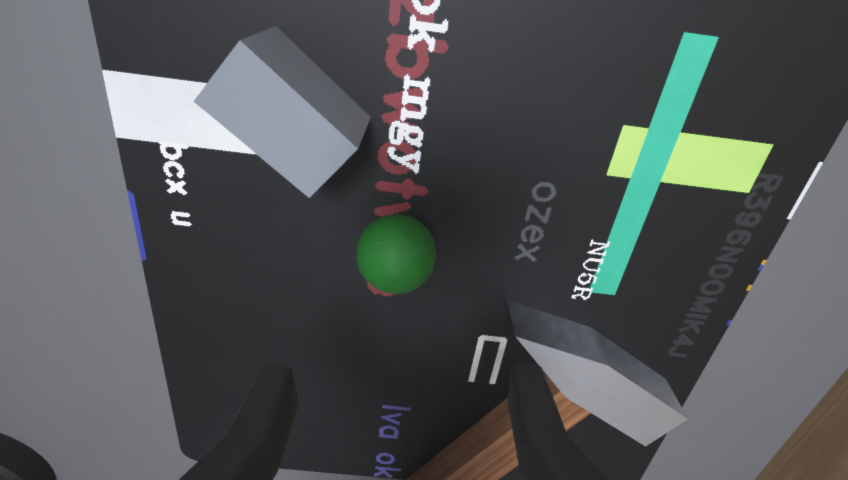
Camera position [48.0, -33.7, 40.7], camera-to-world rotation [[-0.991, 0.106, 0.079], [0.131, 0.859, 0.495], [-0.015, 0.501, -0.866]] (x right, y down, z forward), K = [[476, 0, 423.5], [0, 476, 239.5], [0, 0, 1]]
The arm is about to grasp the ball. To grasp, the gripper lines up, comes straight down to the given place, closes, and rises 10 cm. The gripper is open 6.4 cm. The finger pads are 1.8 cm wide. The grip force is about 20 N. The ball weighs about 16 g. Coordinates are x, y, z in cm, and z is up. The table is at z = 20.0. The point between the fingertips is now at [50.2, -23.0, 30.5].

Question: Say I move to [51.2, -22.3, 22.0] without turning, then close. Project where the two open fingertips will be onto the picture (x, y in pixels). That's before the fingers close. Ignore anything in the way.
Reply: [324, 257] and [462, 256]

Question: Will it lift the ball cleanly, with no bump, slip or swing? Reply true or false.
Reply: true

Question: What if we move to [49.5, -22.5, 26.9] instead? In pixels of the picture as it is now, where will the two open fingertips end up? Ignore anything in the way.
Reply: [342, 318] and [516, 317]

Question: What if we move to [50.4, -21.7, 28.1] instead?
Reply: [318, 361] and [497, 361]
